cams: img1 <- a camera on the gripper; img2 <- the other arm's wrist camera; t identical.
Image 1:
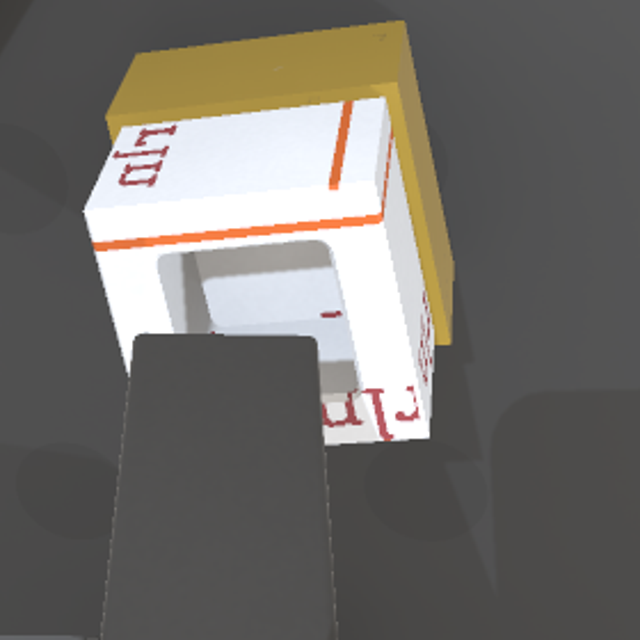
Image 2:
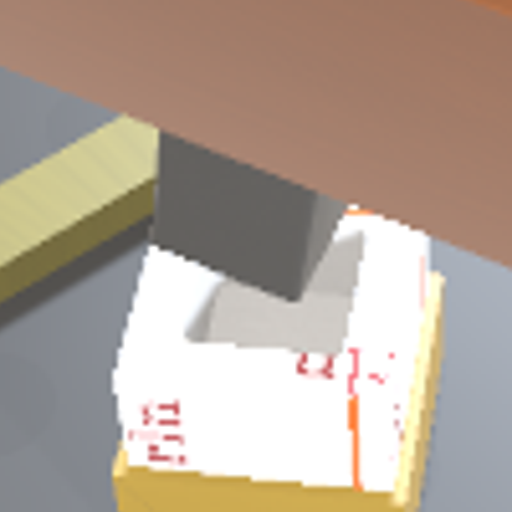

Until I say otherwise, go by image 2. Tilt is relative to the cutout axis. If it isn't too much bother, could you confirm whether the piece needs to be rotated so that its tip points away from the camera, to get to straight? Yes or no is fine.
No
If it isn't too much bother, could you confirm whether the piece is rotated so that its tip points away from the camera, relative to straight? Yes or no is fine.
Yes
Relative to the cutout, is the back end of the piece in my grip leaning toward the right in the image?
Yes
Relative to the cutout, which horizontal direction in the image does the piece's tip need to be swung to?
Right
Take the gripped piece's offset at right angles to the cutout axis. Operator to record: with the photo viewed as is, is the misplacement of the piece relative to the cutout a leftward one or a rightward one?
Leftward
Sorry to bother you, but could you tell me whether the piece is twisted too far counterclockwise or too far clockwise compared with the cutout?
Clockwise
